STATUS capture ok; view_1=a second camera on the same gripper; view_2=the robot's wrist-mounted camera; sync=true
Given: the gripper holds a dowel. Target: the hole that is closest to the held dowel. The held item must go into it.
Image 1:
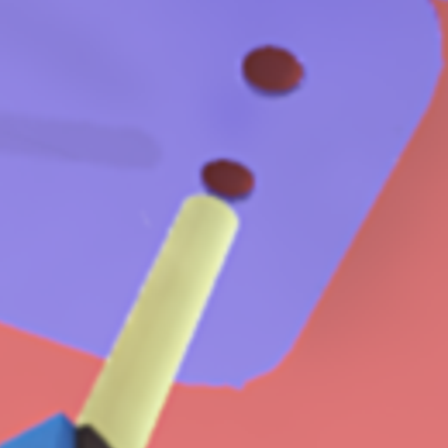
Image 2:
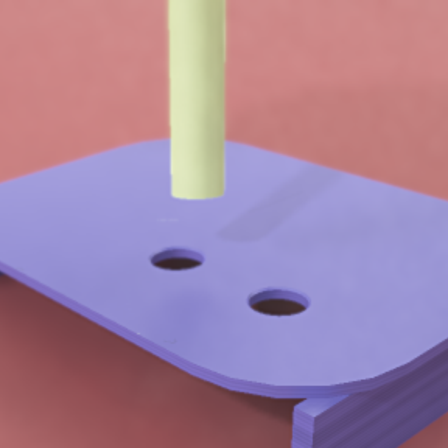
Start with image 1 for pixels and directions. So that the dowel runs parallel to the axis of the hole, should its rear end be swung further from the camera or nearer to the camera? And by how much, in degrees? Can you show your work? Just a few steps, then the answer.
If it were straight, the dowel would be seen about 45° from end-on
It's seen about 52° from end-on
Its rear end leans 52 - 45 = 7° further from the camera, so its tip points nearer to the camera
Answer: Nearer, 7 deg
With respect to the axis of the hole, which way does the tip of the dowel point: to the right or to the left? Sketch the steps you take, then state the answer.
Tip at (209, 215)
30 mm back along its center line: (119, 414)
If it were straight, that would be at (160, 411)
The difference has a component of 39.2 px to the left
At about 9.36 px/mm, that's 39.2 / 9.36 = 4.2 mm
Its rear end leans asin(4.2 / 30) = 8° that way, so its tip points to the right
Answer: Right
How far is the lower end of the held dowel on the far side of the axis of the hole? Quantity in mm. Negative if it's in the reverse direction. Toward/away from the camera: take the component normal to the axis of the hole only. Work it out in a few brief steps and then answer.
Image 1: tip at (209, 215), hole at (226, 182)
Image 2: tip at (198, 194), hole at (177, 258)
Let g be the gap along the axis, d the offset away from image 1's camera, and s the offset to the right in image 1
s ≈ -1.2 mm
In image 1 it looks 4.8 mm out along the axis: 0.68 g + 0.73 d = 4.8
In image 2 it looks 3.2 mm across the axis (right is positive): -0.75 d - 0.67 s = 3.2
Solving: g = 10.5 mm, d = -3.2 mm
Answer: -3.2
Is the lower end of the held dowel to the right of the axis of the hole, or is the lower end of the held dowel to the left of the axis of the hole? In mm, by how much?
Left, 1.2 mm
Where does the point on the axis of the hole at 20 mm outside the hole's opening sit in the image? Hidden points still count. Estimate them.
(201, 288)
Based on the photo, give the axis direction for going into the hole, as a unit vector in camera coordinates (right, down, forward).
[0.23, -0.59, 0.78]
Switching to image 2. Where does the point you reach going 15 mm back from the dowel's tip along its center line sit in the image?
(197, 84)
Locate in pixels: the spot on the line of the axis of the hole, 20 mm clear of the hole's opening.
(174, 127)
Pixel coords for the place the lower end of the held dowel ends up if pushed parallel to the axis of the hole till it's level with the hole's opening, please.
(198, 261)
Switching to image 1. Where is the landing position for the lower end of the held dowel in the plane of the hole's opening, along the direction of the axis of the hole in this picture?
(222, 163)
